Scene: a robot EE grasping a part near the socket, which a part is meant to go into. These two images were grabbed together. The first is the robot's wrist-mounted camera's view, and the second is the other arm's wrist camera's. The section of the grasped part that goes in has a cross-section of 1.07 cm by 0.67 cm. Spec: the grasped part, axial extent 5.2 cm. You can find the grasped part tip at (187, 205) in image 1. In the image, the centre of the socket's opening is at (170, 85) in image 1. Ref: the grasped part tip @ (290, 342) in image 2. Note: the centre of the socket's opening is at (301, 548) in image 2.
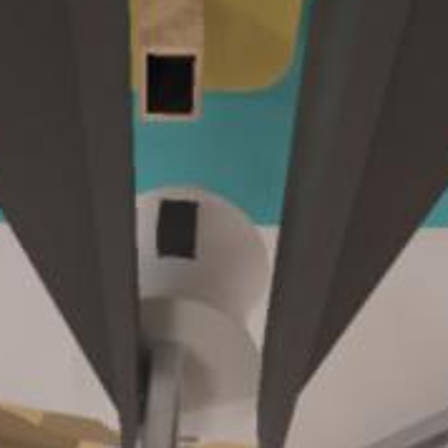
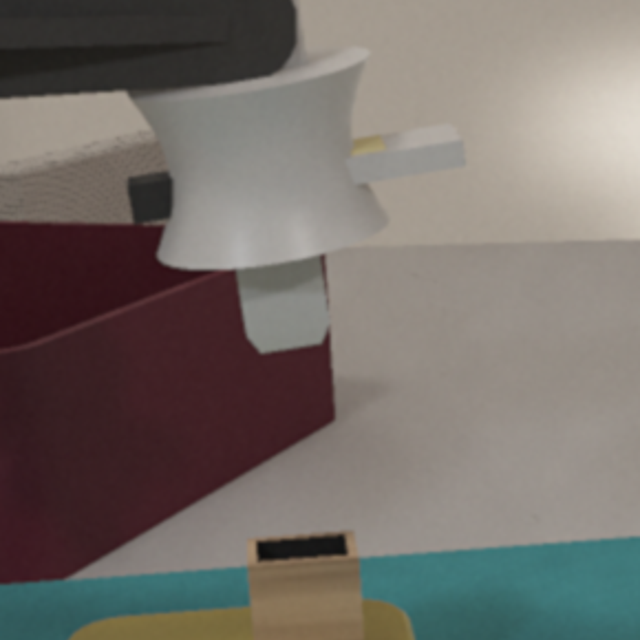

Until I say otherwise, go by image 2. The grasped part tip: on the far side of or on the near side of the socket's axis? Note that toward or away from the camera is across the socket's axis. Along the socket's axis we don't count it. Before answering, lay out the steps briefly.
Image 2: tip at (290, 342), socket at (301, 548)
Image 1: tip at (187, 205), socket at (170, 85)
Let g be the gap along the axis, d the offset away from image 2's camera, and s the offset to the right in image 2
s ≈ 0.5 mm
In image 2 it looks 26.8 mm out along the axis: 0.94 g + 0.35 d = 26.8
In image 1 it looks 2.5 mm across the axis (right is positive): 1.0 d - 0.04 s = 2.5
Solving: g = 27.6 mm, d = 2.5 mm
Answer: Far side
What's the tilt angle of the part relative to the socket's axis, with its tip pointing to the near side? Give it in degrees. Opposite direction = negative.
-5
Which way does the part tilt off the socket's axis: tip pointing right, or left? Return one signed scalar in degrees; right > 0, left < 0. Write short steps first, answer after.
Tip at (290, 342)
30 mm back along its center line: (253, 110)
If it were straight, that would be at (273, 105)
The difference has a component of 19.5 px left
At about 8.15 px/mm, that's 19.5 / 8.15 = 2.4 mm
Its rear end leans asin(2.4 / 30) = 5° that way, so its tip points right
Answer: 5
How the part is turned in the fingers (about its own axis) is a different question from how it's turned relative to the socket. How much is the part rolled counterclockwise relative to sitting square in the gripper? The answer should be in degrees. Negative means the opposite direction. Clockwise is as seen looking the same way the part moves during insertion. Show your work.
Across its tip, its midline runs from (260, 347) to (320, 337)
Square in the fingers, that would run from (260, 347) to (320, 337)
So it's rolled about 0°
Answer: 0
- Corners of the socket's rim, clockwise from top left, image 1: (145, 53), (196, 54), (192, 114), (145, 114)
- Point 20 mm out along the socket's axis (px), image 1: (170, 168)
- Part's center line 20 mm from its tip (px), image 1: (176, 298)
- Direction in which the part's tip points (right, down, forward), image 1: [0.09, -0.78, 0.62]
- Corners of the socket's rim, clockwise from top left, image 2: (256, 540), (345, 534), (348, 555), (256, 562)
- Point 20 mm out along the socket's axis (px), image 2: (291, 404)
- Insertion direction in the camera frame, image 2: [0.08, 0.94, 0.34]
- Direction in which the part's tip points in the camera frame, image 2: [0.16, 0.89, 0.42]
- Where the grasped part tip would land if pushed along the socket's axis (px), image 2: (304, 541)
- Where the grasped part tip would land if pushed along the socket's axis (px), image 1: (184, 87)
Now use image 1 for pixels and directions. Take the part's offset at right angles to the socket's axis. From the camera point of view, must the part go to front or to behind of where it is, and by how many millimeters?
To front, 0.6 mm
